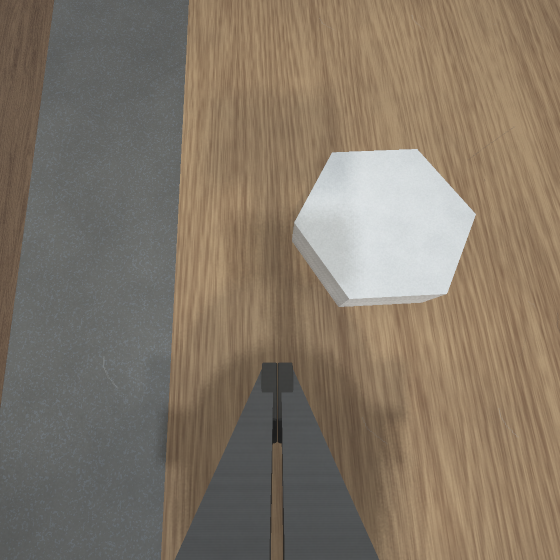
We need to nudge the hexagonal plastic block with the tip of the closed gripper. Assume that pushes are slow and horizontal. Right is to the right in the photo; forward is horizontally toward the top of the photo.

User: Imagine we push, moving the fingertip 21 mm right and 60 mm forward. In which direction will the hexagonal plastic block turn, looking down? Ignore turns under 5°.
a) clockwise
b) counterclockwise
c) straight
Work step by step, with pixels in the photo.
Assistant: The push goes from [277, 372] to [320, 245].
In the photo, it goes mostly up.
The center of mass is at [377, 228].
The push's line passes left of the center of mass.
Pushing up, left of the center of mass, turns it clockwise.
Answer: a
